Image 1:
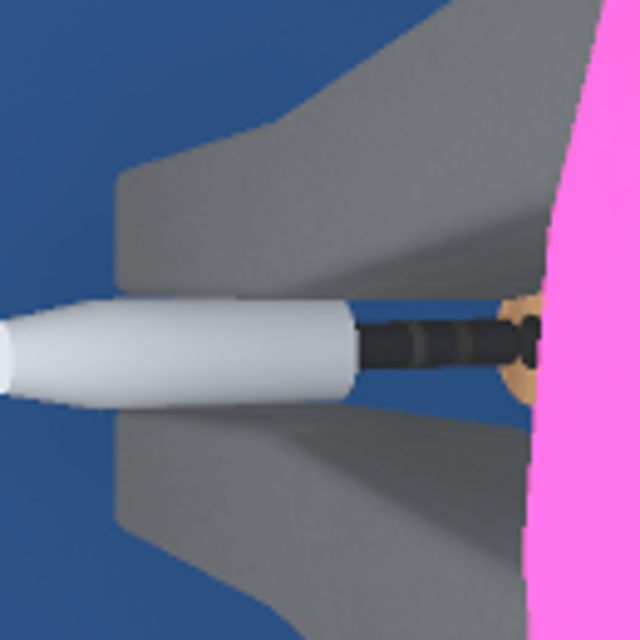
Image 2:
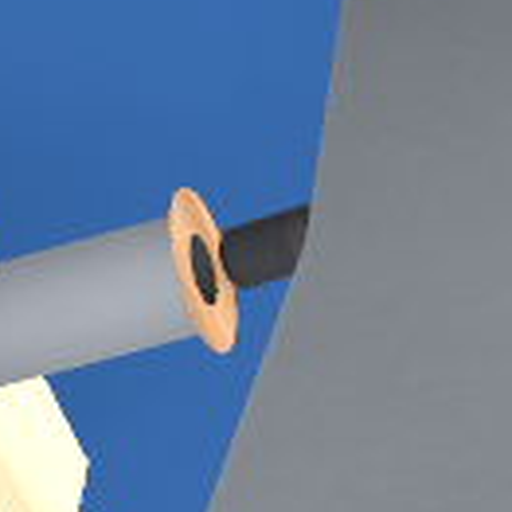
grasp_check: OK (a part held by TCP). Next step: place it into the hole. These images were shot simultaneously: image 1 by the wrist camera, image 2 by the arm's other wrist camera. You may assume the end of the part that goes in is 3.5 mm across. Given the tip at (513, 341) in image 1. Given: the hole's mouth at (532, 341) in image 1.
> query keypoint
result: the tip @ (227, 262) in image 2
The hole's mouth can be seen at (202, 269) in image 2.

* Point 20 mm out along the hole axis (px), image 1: (276, 343)
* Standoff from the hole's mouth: 1.4 mm
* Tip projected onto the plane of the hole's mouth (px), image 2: (203, 268)
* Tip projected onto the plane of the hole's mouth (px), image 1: (531, 341)
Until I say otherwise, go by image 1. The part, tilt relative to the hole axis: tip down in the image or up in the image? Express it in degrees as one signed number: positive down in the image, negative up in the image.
-1.3
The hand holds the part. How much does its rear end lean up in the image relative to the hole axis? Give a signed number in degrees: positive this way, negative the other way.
-1.3
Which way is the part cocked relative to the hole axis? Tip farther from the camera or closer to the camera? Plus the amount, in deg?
Closer, 2.1°
